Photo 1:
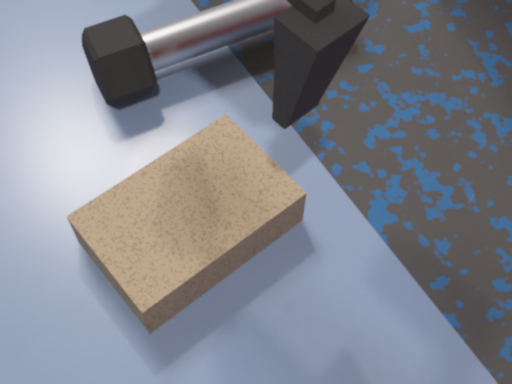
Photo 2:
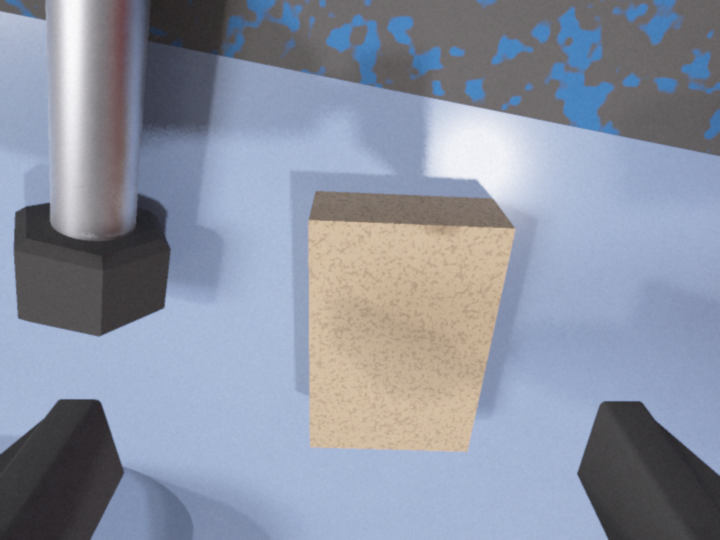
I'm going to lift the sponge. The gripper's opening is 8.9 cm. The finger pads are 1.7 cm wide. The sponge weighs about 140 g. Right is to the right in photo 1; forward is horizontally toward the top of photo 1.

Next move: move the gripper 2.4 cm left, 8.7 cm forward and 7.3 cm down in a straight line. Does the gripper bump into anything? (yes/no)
no
